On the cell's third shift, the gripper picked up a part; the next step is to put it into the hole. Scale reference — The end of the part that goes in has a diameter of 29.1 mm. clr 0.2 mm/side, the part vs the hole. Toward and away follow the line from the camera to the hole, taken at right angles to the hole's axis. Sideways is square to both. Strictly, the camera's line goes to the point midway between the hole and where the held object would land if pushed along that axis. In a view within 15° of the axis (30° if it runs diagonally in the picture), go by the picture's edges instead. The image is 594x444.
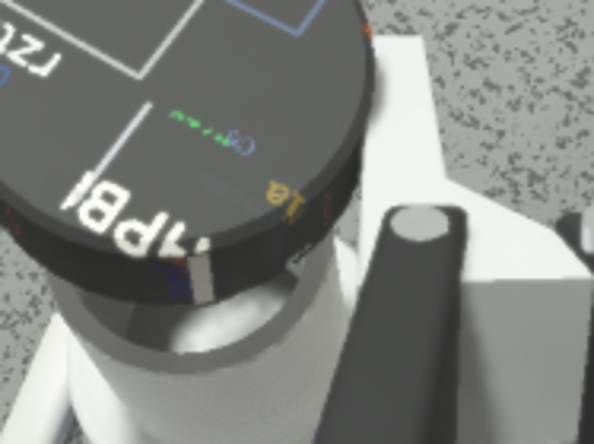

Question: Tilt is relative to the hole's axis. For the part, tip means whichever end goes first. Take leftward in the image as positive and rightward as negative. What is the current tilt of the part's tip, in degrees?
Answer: 5°
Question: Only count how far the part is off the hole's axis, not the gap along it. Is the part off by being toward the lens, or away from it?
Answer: Away from the lens, 1 mm.
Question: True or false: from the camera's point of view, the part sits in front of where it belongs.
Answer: False
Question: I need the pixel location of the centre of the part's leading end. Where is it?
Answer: (183, 223)
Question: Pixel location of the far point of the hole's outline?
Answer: (148, 139)
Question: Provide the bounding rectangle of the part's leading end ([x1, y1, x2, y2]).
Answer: [90, 142, 276, 309]
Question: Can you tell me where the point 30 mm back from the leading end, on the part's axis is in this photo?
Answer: (165, 97)
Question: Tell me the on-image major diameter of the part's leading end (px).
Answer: 187 px
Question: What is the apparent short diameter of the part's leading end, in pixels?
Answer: 167 px
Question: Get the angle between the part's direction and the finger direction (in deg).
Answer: 63 deg
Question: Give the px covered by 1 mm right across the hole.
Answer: 8.3
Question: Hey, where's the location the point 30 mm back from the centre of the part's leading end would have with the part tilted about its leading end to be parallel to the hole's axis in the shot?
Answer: (137, 96)
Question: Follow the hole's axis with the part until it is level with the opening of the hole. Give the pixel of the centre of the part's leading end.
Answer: (186, 230)
